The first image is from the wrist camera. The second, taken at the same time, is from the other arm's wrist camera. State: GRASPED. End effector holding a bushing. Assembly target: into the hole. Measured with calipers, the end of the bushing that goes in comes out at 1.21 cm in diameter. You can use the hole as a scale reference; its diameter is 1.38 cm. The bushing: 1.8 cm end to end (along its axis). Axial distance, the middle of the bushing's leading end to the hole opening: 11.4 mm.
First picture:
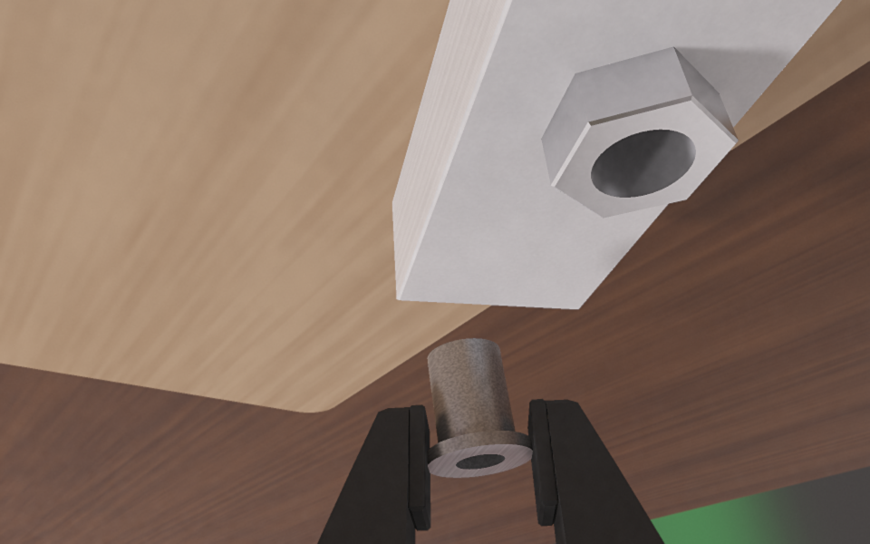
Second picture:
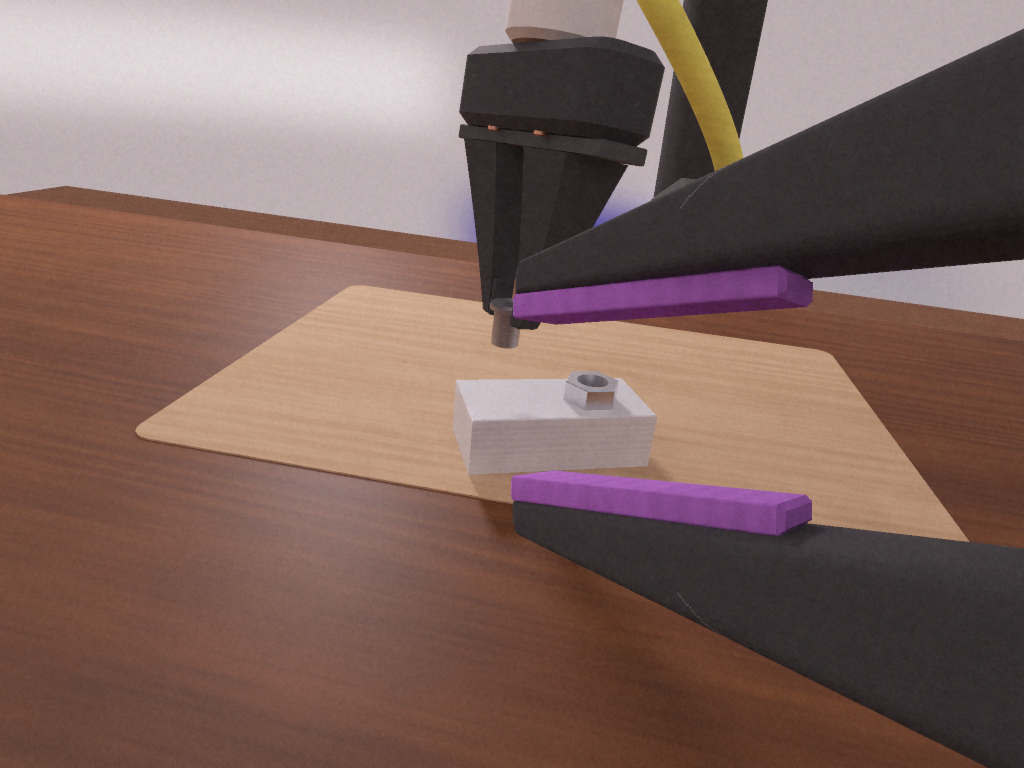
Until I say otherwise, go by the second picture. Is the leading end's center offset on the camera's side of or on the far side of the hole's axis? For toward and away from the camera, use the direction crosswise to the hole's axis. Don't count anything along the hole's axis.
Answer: Far side
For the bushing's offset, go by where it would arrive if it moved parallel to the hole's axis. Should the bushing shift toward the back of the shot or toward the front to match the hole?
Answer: Toward the front
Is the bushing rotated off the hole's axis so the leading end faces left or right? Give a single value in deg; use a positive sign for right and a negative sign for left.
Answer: -2
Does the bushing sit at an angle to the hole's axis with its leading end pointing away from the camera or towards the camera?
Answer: Away
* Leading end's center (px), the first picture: [463, 355]
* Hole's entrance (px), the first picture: [642, 165]
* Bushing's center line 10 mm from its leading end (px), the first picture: [472, 412]
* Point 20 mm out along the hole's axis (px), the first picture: [682, 295]
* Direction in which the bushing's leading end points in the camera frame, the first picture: [-0.12, -0.84, 0.53]
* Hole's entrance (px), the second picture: [592, 380]
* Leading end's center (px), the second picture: [504, 342]
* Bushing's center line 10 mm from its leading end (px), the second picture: [507, 321]
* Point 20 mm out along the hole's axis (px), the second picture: [599, 337]
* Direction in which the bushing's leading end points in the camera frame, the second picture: [-0.12, 0.89, 0.44]
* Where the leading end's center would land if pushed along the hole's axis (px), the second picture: [502, 366]
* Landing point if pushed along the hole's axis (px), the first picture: [457, 295]
